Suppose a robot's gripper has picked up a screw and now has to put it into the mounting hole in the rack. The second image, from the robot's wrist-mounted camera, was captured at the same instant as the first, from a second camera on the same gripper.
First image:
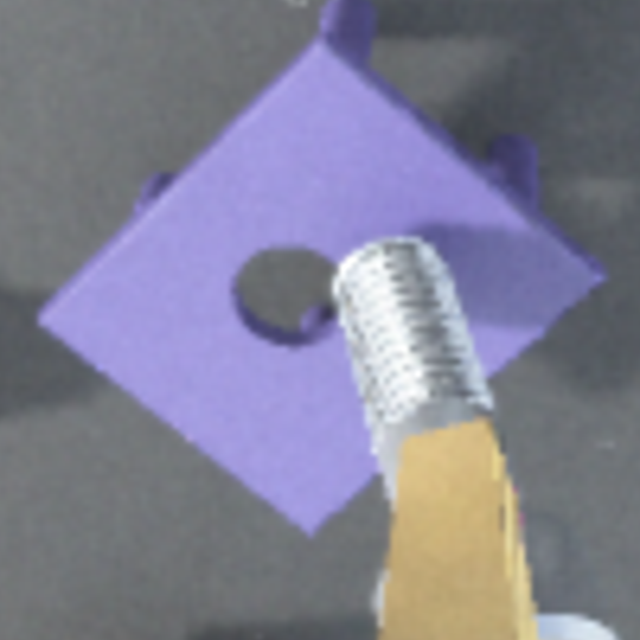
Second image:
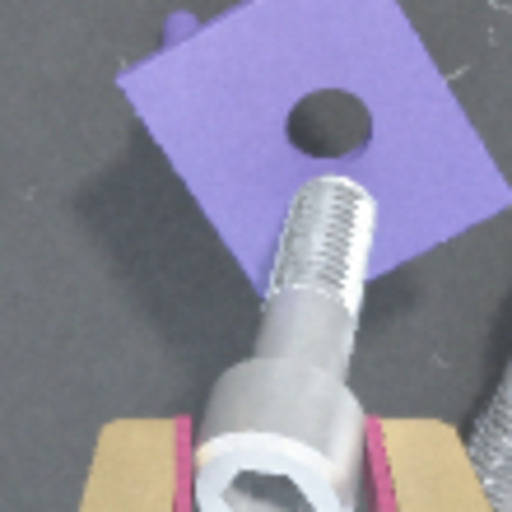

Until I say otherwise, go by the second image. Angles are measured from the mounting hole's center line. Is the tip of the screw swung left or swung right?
It's swung right.
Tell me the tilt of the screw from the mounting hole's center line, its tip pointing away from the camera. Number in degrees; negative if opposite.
-9
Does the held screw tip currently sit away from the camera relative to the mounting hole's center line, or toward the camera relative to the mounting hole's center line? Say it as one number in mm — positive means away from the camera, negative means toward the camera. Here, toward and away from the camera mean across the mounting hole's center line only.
9.1
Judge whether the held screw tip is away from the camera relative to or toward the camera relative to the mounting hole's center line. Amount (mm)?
Away, 9.1 mm
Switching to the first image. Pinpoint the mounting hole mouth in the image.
[290, 296]
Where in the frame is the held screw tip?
[389, 277]
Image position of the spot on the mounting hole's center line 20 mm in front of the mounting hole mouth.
[262, 442]
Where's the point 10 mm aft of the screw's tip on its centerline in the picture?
[415, 362]
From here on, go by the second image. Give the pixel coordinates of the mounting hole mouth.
[329, 129]
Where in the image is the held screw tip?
[334, 207]
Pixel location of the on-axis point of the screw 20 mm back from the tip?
[306, 330]
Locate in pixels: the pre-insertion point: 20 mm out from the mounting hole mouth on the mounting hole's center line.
[349, 212]
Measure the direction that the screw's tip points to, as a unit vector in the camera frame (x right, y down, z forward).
[0.24, -0.45, 0.86]
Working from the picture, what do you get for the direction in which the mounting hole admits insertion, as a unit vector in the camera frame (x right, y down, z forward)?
[0.00, -0.27, 0.96]
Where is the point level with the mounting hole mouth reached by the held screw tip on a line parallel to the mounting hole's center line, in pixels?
[333, 200]
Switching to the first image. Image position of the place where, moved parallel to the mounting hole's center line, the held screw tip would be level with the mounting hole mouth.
[390, 267]
